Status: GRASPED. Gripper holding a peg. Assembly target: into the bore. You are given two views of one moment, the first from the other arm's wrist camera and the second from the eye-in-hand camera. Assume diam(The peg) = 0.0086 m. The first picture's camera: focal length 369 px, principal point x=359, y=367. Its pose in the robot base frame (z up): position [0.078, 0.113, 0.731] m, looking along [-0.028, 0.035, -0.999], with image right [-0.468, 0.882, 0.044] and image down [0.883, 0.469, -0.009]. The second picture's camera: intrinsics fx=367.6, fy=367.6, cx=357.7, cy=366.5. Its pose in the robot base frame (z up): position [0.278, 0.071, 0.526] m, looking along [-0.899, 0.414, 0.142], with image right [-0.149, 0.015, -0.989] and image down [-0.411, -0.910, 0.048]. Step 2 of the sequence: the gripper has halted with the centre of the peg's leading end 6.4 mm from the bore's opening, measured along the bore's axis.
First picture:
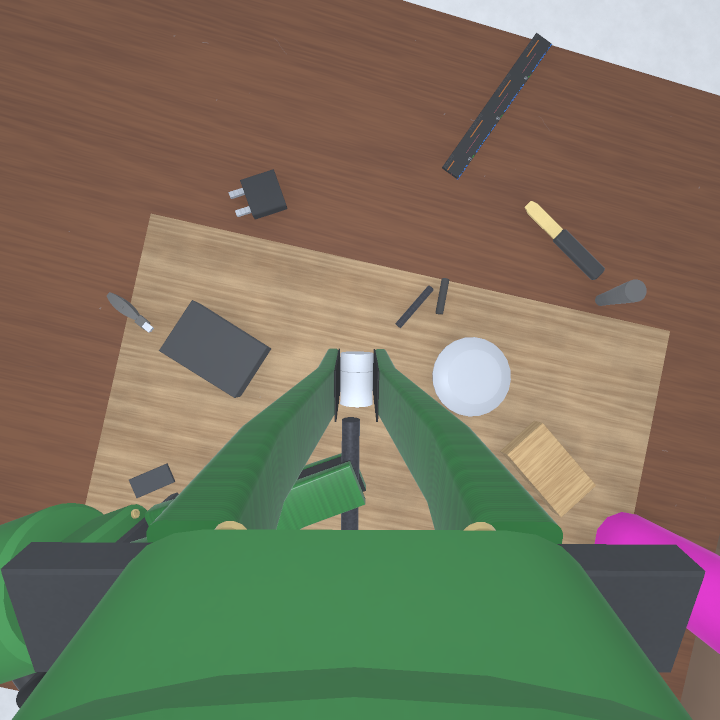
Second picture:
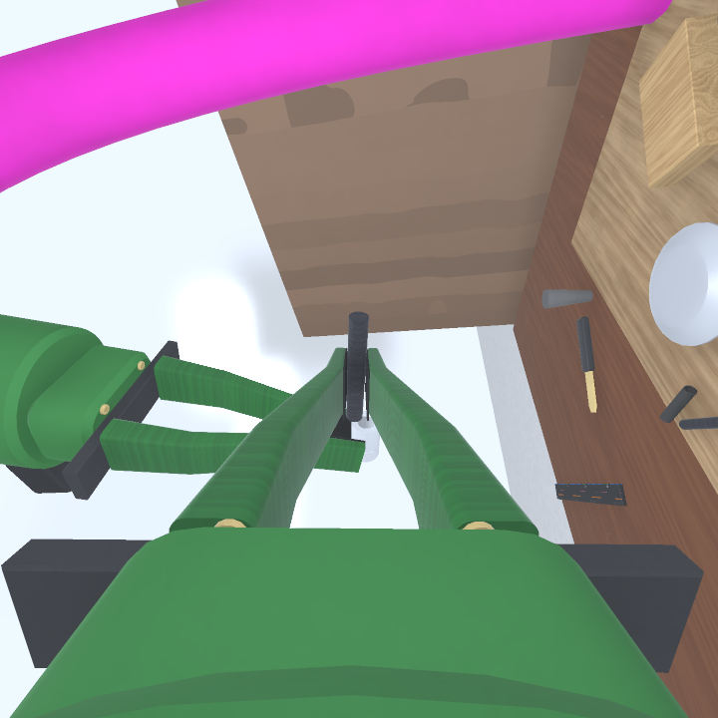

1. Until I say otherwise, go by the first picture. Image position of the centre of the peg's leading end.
x=350, y=419
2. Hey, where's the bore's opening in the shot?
x=356, y=403
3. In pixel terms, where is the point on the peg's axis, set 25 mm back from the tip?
x=350, y=469
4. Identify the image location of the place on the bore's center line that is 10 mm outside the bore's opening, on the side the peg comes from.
x=356, y=423
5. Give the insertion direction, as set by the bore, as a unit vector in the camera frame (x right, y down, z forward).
[0.01, -0.99, -0.13]
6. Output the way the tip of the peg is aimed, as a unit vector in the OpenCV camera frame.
[0.01, -0.99, -0.15]
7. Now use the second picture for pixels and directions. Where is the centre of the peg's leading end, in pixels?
x=354, y=415
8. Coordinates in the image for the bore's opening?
x=366, y=421
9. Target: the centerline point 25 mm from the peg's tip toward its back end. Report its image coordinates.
x=356, y=379
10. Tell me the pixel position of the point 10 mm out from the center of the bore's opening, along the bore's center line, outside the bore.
x=366, y=408
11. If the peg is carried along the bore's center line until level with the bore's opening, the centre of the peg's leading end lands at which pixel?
x=354, y=424
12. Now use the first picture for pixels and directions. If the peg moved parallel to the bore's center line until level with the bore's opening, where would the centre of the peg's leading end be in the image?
x=351, y=406
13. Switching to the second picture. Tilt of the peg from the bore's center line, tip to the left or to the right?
left
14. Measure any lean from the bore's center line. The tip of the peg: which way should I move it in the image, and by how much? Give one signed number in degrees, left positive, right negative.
-2°
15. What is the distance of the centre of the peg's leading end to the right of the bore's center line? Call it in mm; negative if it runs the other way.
-6.3
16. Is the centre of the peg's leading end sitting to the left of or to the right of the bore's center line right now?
left
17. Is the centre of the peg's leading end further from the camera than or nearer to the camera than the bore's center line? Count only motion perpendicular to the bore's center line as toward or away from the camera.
nearer
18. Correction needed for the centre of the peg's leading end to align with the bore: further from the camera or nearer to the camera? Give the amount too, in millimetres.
2.3 mm further
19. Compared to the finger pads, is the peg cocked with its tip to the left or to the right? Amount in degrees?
2 deg left
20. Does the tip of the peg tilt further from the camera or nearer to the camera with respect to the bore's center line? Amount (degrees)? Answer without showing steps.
0 deg
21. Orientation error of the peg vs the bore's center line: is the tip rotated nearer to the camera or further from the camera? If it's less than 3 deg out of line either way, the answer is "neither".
neither
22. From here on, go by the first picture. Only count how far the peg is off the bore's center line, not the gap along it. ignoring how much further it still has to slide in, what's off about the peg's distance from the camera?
it's too close
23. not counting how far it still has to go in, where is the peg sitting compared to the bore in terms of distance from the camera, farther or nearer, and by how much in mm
nearer, 6.2 mm
